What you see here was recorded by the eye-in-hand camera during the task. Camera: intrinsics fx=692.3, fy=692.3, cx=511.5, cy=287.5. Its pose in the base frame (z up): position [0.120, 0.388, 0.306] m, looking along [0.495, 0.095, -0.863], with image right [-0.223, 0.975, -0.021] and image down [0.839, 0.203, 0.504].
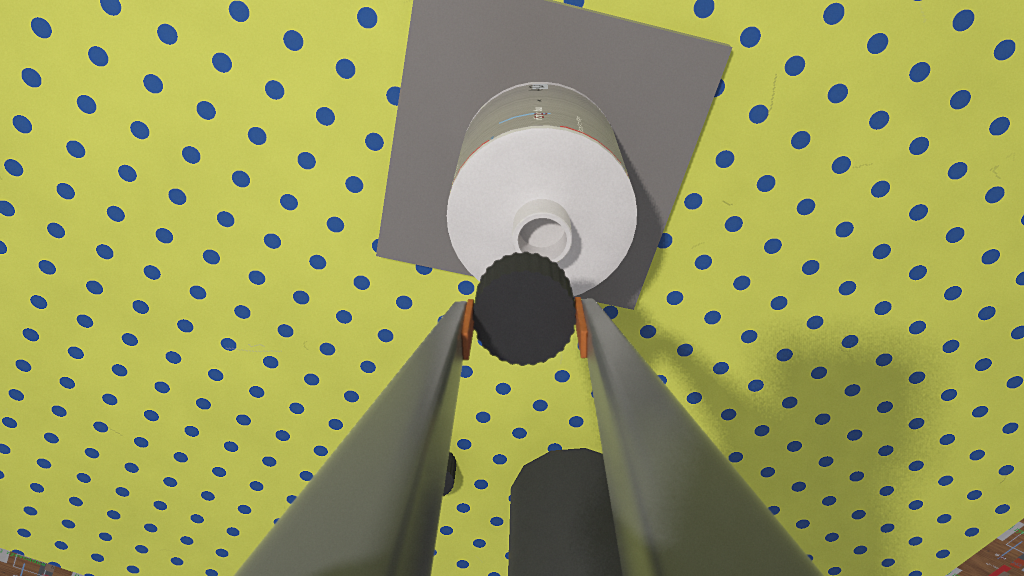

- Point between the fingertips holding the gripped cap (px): x=524, y=309
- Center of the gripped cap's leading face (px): x=524, y=297
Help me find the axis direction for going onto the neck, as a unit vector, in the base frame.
[0.00, 0.00, -1.00]
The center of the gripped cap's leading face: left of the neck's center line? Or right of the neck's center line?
Left
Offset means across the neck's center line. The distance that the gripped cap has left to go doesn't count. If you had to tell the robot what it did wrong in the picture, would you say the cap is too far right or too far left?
I'd say it's too far left.
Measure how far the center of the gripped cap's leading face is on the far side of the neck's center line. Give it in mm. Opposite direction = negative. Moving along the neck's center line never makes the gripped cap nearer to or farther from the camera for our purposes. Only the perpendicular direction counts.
-5
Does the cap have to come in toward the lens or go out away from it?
out
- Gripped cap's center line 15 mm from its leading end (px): x=524, y=318
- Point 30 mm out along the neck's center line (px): x=543, y=283
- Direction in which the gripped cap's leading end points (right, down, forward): [0.02, -0.36, 0.93]
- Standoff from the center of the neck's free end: 47 mm
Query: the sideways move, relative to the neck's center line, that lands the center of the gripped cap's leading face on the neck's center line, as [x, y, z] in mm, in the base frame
[3.5, 7.0, 0.0]
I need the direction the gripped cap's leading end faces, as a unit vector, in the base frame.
[0.15, 0.03, -0.99]
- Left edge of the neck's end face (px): x=513, y=240
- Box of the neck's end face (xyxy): [513, 214, 570, 265]
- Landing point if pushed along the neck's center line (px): x=525, y=227
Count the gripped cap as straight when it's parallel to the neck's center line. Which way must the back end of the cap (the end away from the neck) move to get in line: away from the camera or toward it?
Away from the camera
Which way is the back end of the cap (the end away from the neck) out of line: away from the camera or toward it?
Toward it
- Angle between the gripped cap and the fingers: 0°
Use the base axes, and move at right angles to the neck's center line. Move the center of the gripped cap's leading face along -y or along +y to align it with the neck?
+y
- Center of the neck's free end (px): x=542, y=240
